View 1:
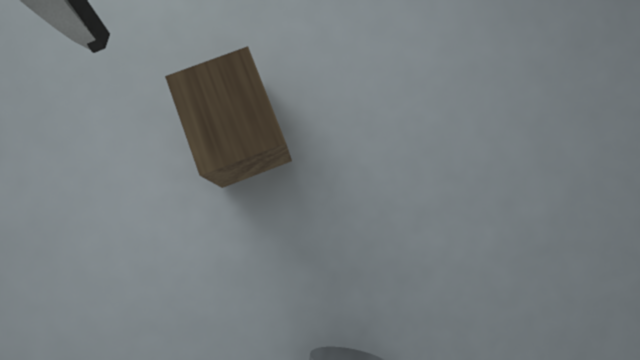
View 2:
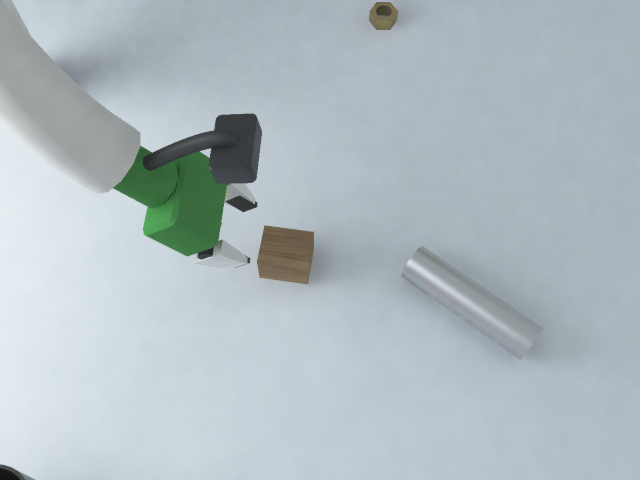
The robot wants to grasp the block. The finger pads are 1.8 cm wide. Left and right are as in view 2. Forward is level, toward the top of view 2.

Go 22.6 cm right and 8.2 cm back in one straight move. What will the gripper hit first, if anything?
Nothing
